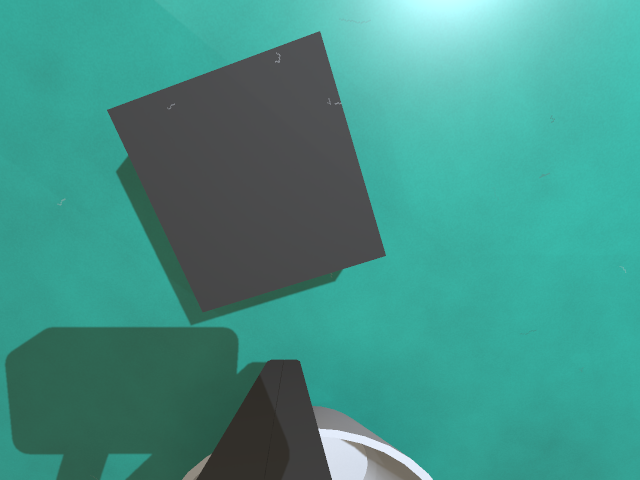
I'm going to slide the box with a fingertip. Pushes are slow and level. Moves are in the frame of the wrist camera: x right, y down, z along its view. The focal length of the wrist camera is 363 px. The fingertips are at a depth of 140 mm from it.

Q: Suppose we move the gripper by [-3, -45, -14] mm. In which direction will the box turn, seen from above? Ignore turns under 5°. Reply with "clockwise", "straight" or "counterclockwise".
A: straight

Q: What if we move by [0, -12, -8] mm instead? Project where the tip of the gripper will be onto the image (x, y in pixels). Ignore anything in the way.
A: [281, 337]
